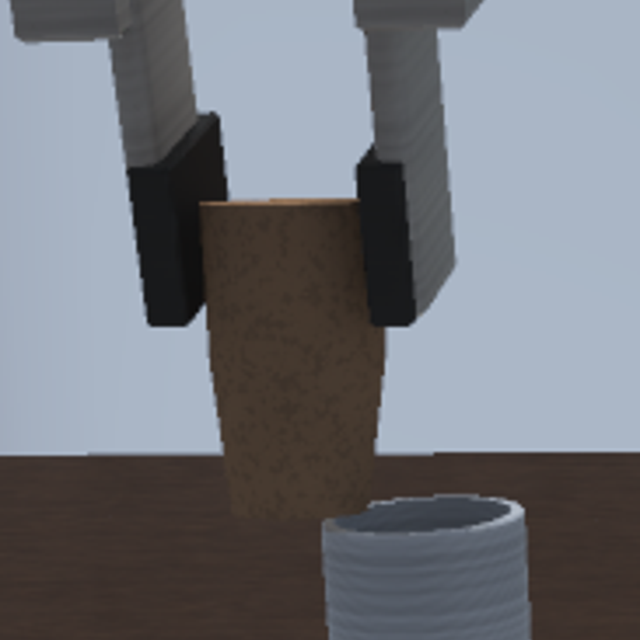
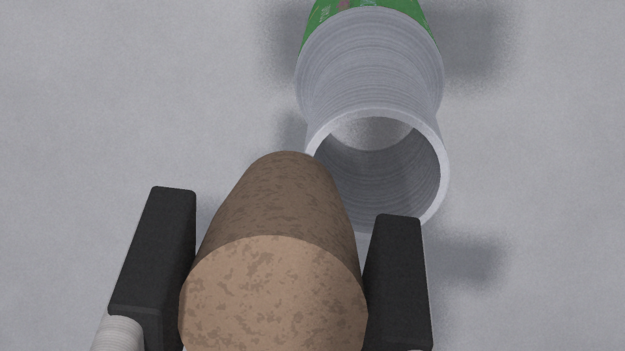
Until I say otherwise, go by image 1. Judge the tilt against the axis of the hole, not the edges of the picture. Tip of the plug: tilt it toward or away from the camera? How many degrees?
Away, 4°
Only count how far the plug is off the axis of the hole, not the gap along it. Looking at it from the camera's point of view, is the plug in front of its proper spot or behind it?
front
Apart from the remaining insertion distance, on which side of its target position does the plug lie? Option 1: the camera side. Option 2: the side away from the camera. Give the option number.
1
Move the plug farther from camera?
Yes
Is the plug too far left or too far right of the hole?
left
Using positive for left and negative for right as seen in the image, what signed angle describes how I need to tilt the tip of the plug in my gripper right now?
-3°
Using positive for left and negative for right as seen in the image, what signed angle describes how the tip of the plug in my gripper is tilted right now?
3°
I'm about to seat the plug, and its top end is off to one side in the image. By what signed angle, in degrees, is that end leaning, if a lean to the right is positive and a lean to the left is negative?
3°
